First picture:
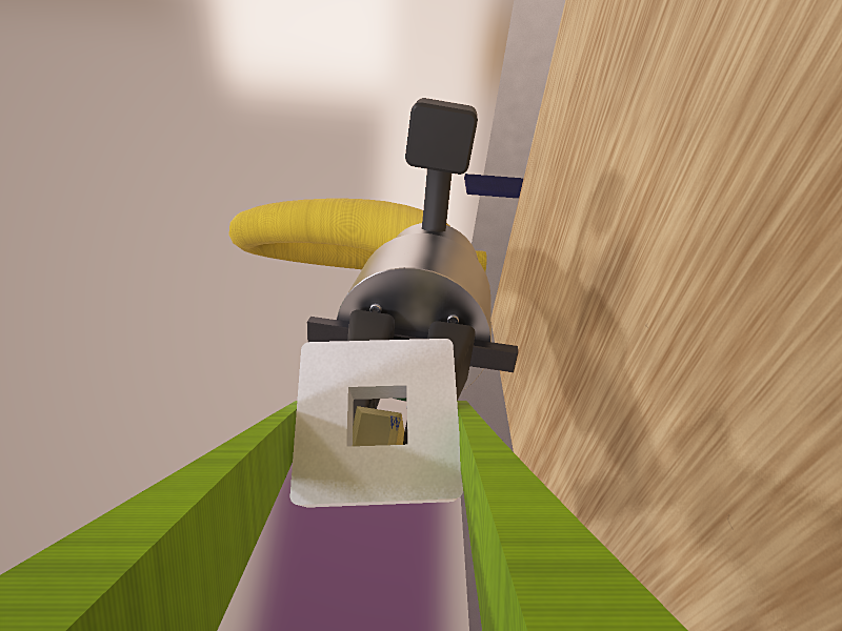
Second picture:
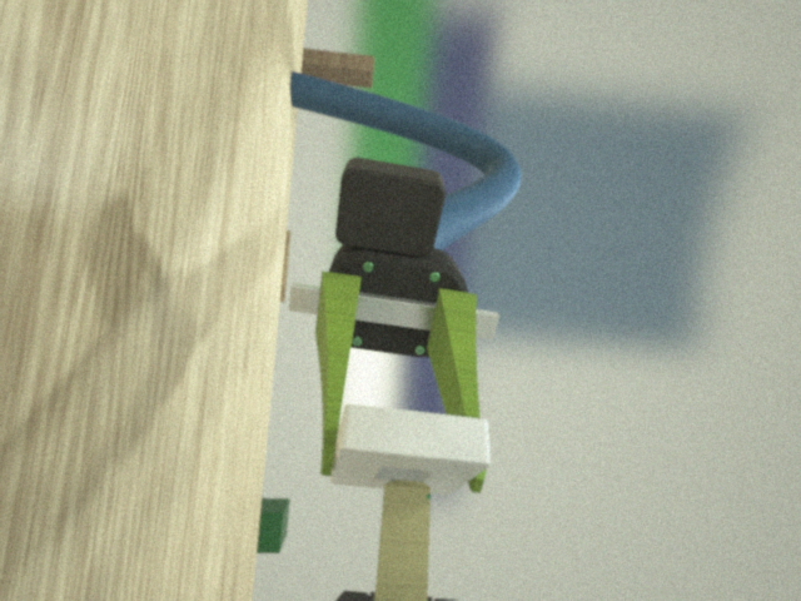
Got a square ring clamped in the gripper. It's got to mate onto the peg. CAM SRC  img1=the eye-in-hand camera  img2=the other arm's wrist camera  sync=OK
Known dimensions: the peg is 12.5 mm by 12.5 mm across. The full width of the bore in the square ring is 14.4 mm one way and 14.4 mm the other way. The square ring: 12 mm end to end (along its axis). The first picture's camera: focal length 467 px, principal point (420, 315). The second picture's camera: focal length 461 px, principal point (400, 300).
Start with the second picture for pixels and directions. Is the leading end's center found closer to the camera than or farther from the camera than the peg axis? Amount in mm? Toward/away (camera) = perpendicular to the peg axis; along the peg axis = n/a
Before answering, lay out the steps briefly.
The second picture: leading end at (402, 475), peg at (407, 484)
The first picture: leading end at (380, 425), peg at (374, 430)
Let g be the gap along the axis, d the offset away from the second picture's camera, and s the offset to the right in the second picture
s ≈ -1.6 mm
In the second picture it looks 2.2 mm out along the axis: 0.98 g - 0.22 d = 2.2
In the first picture it looks 0.6 mm out along the axis: 0.22 g - 0.8 d + 0.56 s = 0.6
Solving: g = 1.9 mm, d = -1.3 mm
=> Closer, 1.3 mm

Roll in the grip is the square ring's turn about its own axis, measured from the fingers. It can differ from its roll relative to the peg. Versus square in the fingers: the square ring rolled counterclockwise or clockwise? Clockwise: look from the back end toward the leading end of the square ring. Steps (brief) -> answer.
Across its leading end, its midline runs from (333, 468) to (468, 481)
Square in the fingers, that would run from (333, 469) to (469, 481)
So it's rolled about 2° counterclockwise
=> Counterclockwise

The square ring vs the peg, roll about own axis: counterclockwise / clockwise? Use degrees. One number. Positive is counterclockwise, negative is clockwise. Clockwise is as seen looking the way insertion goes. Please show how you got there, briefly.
Across its leading end, its midline runs from (333, 468) to (468, 481)
Matched to the peg, that would run from (334, 472) to (471, 478)
So it's rolled about 11° counterclockwise
=> 11
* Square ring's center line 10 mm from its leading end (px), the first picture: (377, 416)
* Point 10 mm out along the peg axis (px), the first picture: (370, 422)
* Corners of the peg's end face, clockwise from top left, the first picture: (361, 412), (392, 417), (386, 449), (355, 444)
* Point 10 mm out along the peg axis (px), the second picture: (409, 448)
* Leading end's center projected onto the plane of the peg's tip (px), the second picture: (402, 482)
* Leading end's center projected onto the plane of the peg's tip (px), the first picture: (380, 426)
